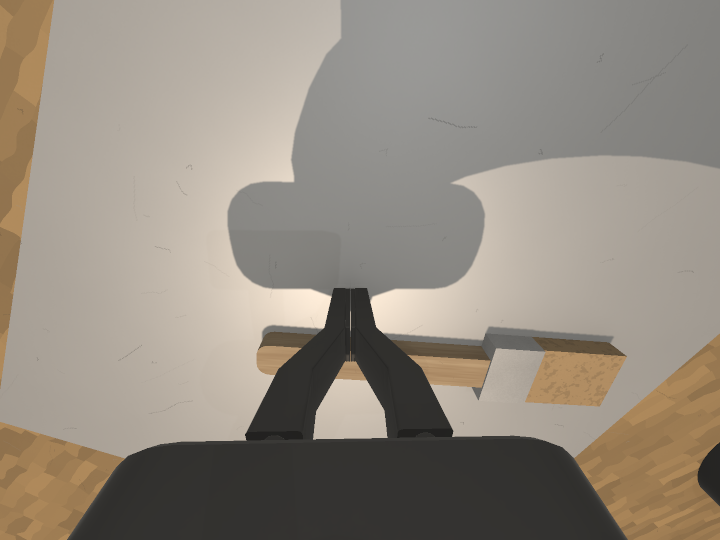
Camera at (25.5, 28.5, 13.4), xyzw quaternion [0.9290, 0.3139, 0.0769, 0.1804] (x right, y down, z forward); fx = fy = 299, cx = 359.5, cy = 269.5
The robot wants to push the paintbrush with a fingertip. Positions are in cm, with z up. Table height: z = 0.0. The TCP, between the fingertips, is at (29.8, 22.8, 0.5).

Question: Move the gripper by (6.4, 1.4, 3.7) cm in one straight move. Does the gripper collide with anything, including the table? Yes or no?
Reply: No

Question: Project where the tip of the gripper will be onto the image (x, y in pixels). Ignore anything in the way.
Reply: (491, 404)

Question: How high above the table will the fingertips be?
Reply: 4.2 cm
